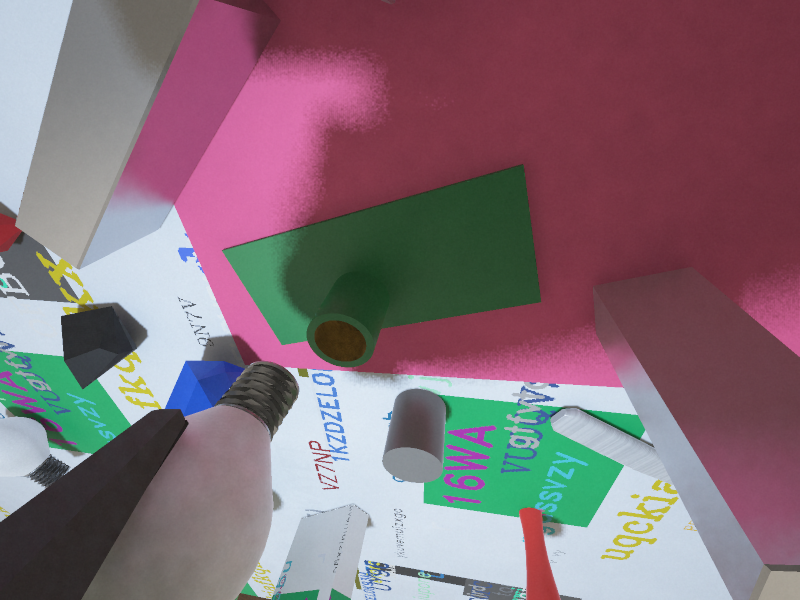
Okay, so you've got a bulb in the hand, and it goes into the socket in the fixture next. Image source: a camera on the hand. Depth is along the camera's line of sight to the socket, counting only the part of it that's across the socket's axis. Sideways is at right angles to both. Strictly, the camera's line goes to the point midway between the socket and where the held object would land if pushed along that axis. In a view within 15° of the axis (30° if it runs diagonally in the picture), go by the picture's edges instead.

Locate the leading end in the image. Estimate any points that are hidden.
x=273, y=381
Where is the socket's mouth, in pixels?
x=340, y=341
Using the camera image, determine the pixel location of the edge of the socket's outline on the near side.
x=350, y=324
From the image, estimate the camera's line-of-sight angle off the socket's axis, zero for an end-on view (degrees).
45
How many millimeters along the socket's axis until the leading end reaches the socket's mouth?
19.4 mm
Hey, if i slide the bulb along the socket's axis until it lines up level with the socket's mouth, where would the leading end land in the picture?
x=300, y=338
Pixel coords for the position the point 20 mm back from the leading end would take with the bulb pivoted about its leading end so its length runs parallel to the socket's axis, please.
x=234, y=444
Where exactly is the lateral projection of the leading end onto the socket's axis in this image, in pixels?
x=319, y=386
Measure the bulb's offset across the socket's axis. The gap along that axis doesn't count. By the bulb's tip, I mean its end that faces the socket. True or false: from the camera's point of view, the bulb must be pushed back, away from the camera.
False
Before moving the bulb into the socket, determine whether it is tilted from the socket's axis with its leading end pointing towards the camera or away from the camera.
away
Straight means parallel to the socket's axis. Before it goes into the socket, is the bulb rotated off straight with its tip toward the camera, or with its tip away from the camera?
It's rotated with its tip away from the camera.
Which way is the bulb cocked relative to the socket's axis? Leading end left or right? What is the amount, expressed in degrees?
4° right
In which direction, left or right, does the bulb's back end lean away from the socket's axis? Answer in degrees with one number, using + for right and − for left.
-4
